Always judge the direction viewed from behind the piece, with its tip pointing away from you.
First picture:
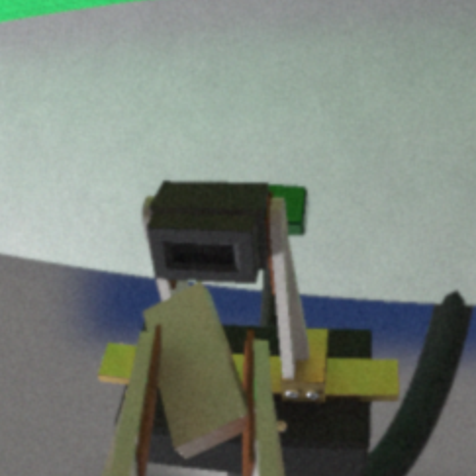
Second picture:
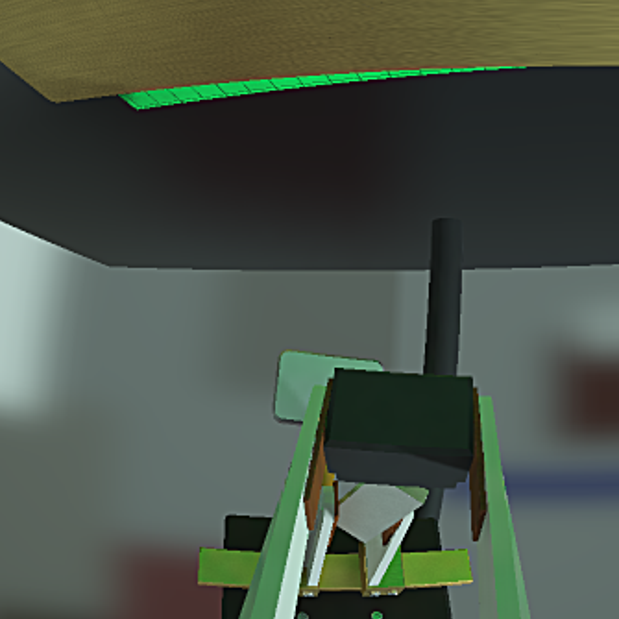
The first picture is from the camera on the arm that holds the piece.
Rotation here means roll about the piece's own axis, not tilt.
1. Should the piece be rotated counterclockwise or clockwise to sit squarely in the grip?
Clockwise

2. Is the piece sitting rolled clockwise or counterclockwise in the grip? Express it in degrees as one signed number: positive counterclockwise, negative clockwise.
30.8
